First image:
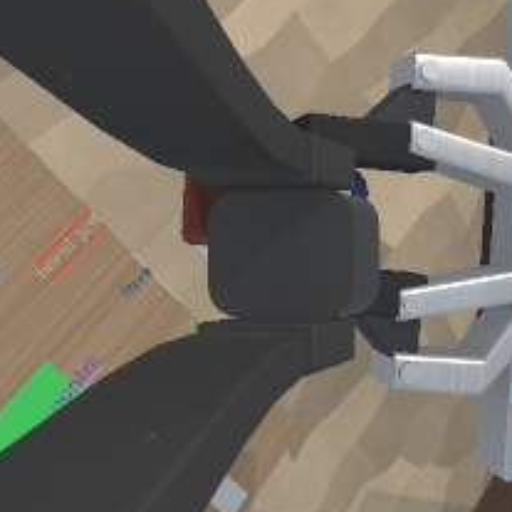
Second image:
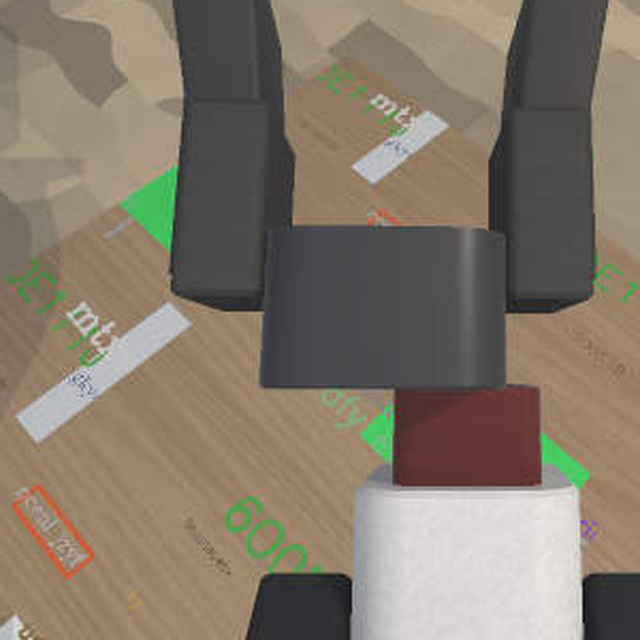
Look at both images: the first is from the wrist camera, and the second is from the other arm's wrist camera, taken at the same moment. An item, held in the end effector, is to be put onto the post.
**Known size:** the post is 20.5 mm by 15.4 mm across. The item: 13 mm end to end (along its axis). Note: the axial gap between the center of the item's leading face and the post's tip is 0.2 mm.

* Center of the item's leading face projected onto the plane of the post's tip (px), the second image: x=385, y=389
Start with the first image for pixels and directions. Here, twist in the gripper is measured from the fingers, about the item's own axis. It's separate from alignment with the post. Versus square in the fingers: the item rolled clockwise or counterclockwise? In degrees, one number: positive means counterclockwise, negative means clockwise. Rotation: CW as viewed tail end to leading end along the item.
0
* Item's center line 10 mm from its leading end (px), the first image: x=287, y=254
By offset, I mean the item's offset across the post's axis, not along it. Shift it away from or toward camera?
Away
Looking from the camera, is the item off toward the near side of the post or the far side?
Near side
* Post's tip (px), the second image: x=467, y=385
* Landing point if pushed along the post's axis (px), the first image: x=311, y=254
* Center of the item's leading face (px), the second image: x=385, y=386
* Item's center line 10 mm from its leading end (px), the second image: x=388, y=281
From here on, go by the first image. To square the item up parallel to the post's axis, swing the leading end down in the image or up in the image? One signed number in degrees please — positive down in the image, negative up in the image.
0
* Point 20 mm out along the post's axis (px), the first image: x=170, y=200
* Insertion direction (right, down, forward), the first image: [0.24, 0.00, 0.97]
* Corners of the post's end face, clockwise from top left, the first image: x=185, y=163, x=284, y=168, x=279, y=251, x=180, y=243
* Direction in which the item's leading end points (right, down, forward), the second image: [0.00, 0.97, -0.24]
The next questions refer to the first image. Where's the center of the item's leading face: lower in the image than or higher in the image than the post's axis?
Lower
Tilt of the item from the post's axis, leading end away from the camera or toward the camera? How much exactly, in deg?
0°
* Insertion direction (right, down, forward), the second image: [0.00, 0.97, -0.24]
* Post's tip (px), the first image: x=231, y=206
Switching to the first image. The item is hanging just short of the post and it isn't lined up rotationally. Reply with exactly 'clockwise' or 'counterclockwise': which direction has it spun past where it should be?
counterclockwise
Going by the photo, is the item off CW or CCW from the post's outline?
It's off 4° CCW.
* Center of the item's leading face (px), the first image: x=311, y=254
